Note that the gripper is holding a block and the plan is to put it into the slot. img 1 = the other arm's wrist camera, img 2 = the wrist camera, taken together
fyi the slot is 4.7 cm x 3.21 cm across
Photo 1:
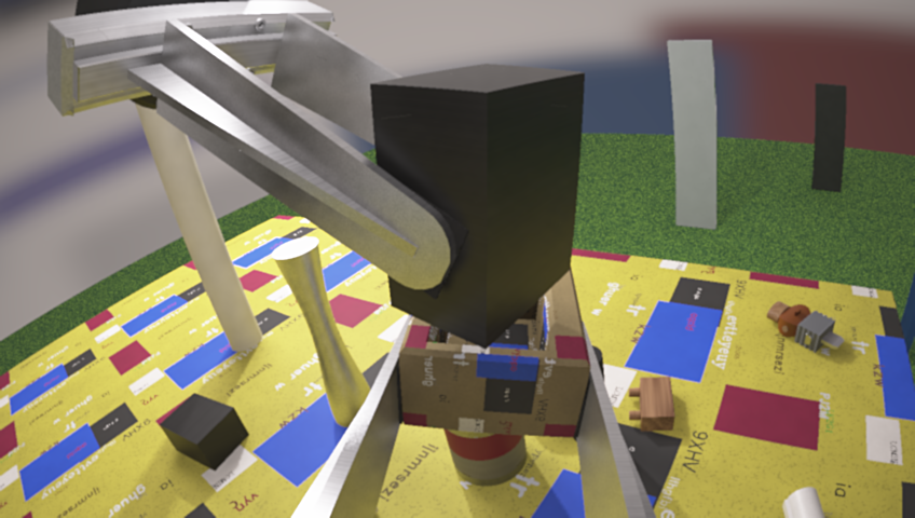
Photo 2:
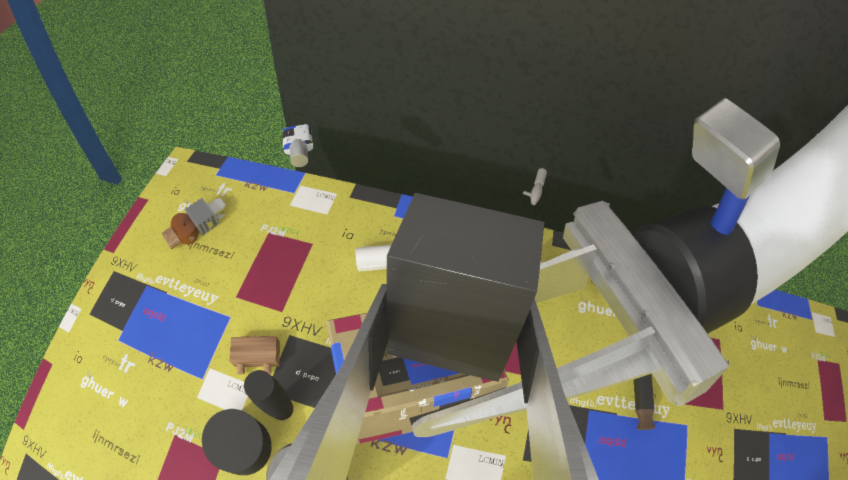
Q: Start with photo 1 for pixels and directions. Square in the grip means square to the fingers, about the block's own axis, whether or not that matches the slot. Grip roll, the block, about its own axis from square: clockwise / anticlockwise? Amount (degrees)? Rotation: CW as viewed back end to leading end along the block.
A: 8.7° clockwise
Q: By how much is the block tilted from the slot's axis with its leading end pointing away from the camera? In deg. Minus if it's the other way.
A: 1.2
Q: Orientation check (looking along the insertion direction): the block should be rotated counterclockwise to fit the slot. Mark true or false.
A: True
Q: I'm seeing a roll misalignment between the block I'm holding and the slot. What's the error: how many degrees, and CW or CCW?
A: 31.1° CW
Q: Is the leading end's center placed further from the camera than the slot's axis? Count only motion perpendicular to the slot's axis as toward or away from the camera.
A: no
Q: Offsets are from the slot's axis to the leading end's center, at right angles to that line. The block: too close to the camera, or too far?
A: Too close
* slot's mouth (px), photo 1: [495, 297]
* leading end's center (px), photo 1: [486, 287]
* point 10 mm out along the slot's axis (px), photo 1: [497, 269]
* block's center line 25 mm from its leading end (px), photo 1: [486, 206]
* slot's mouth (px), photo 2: [425, 348]
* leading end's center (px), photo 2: [451, 337]
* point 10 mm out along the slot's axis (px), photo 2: [426, 336]
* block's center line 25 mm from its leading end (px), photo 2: [458, 302]
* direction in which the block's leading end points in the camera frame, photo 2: [-0.06, 0.70, 0.71]
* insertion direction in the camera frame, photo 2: [-0.03, 0.72, 0.69]
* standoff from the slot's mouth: 9.4 mm
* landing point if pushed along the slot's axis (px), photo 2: [449, 348]
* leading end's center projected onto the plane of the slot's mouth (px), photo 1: [484, 314]
